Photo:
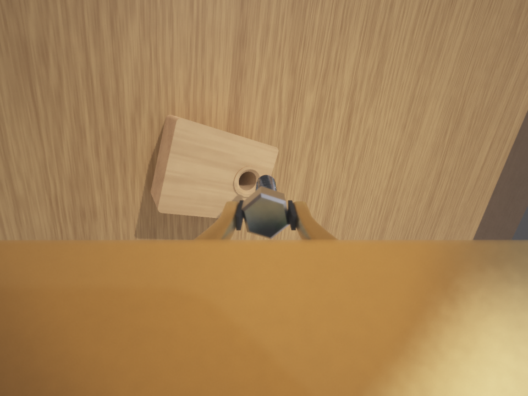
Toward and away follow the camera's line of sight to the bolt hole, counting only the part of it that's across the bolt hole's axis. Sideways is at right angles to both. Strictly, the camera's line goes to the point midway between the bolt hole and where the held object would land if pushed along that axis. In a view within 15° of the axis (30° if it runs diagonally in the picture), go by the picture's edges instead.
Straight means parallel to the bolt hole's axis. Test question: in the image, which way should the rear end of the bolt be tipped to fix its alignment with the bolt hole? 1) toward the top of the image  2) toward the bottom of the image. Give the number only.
1
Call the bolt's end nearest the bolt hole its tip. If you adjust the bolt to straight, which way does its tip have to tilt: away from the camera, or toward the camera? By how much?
Toward the camera, 27 degrees
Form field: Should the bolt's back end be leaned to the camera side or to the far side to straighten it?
The back end should be leaned 27° to the far side.
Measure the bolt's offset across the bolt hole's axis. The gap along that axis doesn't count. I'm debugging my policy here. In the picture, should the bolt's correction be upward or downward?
Downward
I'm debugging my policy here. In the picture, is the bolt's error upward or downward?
Upward
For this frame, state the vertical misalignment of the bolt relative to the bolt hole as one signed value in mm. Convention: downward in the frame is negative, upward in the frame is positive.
+4.5 mm
